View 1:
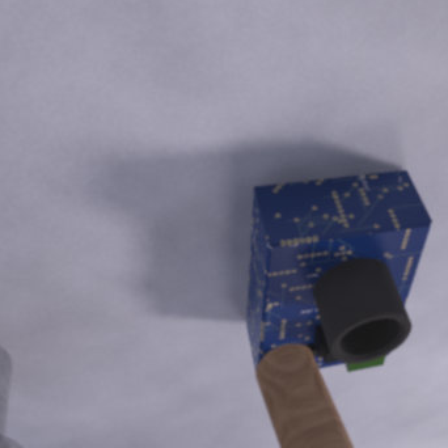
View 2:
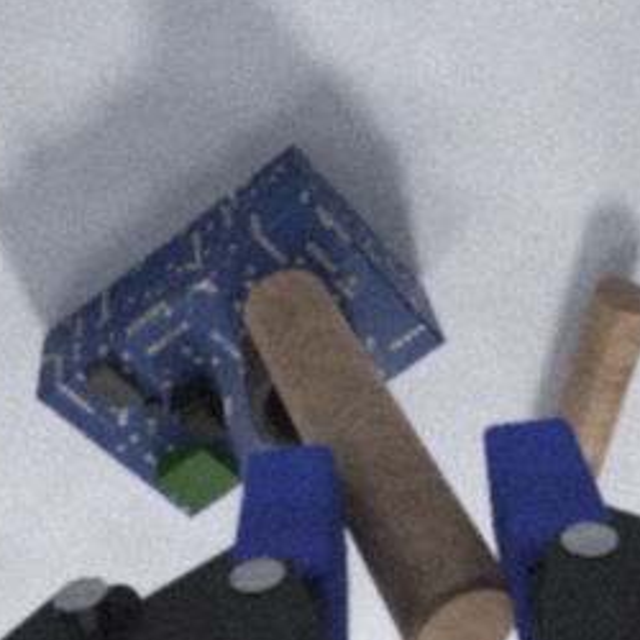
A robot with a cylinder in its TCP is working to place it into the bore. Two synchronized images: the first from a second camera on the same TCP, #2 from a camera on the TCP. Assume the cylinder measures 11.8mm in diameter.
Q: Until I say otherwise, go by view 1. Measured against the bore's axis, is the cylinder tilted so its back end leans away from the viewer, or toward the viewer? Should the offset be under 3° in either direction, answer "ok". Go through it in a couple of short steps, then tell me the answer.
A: If it were straight, the cylinder would be seen about 61° from end-on
It's seen about 54° from end-on
Its back end leans 61 - 54 = 7° toward the viewer, so its tip points away from the viewer
Answer: toward
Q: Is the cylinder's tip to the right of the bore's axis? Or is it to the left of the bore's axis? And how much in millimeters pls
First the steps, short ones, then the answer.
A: Tip at x=282, y=362, bore at x=371, y=340
Gap along the axis ≈ 7.9 mm
Pushed straight in, it lands at x=275, y=328
Its miss has a component of 89.2 px to the left
Scale that way ≈ 4.62 px/mm
Offset = 89.2 / 4.62 = 19.3 mm
Answer: 19.3 mm left
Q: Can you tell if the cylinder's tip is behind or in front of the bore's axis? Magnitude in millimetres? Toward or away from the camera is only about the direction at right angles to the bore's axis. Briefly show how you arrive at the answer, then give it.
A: View 1: tip at x=282, y=362, bore at x=371, y=340
View 2: tip at x=284, y=303, bore at x=312, y=407
Let g be the gap along the axis, d the offset away from view 1's camera, and s the offset to the right in view 1
s ≈ -19.3 mm
In view 1 it looks -1.9 mm out along the axis: 0.88 g + 0.47 d + 0.03 s = -1.9
In view 2 it looks -0.9 mm across the axis (right is positive): -0.72 d + 0.69 s = -0.9
Solving: g = 7.7 mm, d = -17.2 mm
Answer: 17.2 mm in front
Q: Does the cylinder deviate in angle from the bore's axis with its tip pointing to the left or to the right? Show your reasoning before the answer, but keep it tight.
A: Tip at x=282, y=362
10 mm back along its center line: x=299, y=404
If it were straight, that would be at x=293, y=410
The difference has a component of 7.5 px to the right
At about 5.45 px/mm, that's 7.5 / 5.45 = 1.4 mm
Its back end leans asin(1.4 / 10) = 8° that way, so its tip points to the left
Answer: left
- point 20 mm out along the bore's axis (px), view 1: x=401, y=424
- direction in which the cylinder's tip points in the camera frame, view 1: [-0.39, -0.50, 0.77]
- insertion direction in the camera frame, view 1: [-0.27, -0.65, 0.71]
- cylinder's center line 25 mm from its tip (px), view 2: x=347, y=415
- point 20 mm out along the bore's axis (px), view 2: x=331, y=501
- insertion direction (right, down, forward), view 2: [-0.15, -0.48, 0.86]
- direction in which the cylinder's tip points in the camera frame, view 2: [-0.33, -0.44, 0.83]
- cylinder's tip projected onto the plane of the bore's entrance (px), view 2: x=278, y=272
